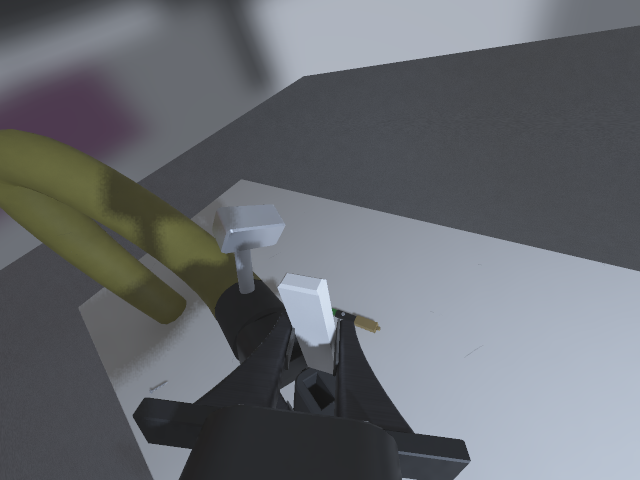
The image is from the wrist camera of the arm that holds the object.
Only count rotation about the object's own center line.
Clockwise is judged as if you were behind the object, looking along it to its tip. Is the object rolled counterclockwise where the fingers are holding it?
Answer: No
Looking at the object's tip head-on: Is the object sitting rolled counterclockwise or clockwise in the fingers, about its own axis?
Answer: Counterclockwise
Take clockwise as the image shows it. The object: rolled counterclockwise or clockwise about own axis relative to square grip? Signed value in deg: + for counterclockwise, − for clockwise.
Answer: -14
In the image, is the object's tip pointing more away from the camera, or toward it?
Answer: Away
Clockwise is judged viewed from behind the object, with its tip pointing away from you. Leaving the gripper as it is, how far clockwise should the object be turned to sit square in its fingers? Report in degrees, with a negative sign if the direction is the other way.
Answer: -14
